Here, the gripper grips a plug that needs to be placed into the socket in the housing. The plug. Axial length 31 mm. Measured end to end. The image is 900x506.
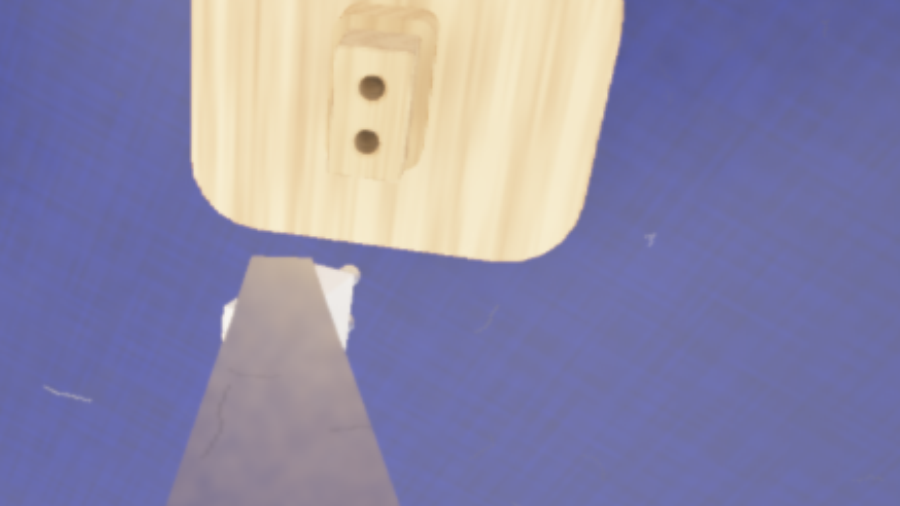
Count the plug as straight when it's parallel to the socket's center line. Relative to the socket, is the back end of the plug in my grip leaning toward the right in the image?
No
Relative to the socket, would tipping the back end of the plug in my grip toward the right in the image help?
Yes
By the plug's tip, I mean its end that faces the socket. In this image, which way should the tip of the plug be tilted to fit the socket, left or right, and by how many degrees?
Left, 17 degrees
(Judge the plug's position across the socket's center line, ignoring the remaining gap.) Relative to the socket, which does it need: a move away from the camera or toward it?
toward
